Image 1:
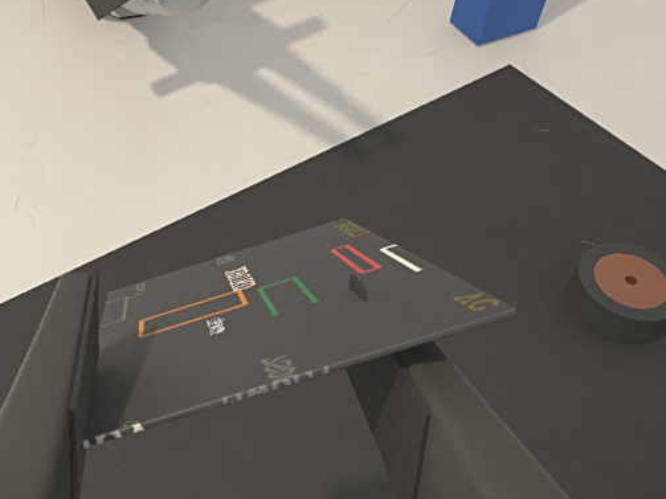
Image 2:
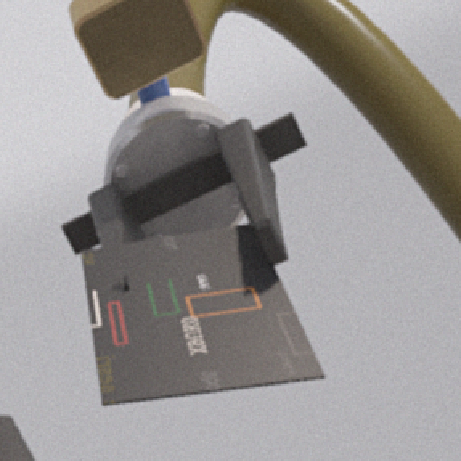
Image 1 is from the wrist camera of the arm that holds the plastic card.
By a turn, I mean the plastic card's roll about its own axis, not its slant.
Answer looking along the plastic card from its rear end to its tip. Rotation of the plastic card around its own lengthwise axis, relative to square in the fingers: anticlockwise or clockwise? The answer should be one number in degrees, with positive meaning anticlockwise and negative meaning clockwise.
19

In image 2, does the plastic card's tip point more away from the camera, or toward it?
toward
